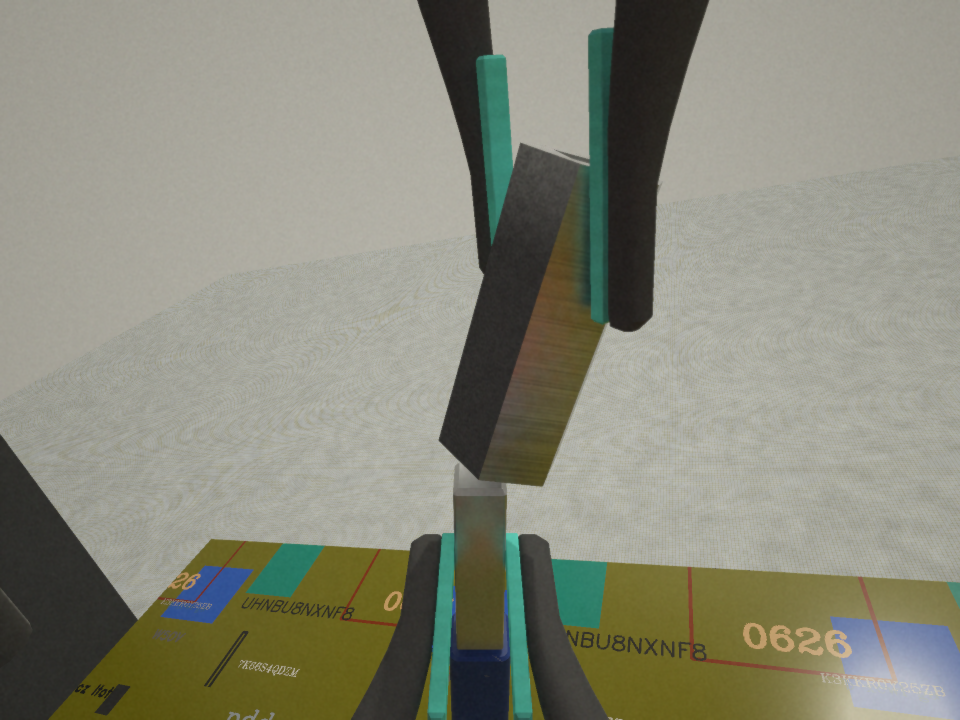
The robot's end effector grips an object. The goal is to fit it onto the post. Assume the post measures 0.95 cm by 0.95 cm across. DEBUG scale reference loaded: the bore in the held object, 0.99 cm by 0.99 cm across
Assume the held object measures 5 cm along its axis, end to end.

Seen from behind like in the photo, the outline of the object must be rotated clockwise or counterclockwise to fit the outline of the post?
clockwise
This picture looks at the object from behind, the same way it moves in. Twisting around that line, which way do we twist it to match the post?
Clockwise.
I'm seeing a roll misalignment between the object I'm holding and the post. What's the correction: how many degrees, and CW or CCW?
10° CW
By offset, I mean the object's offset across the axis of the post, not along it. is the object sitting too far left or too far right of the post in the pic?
too far right
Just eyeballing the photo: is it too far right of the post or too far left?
It's too far right.
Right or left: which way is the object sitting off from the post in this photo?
right
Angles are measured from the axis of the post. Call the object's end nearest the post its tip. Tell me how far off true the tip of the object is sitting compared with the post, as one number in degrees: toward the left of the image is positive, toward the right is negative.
15°
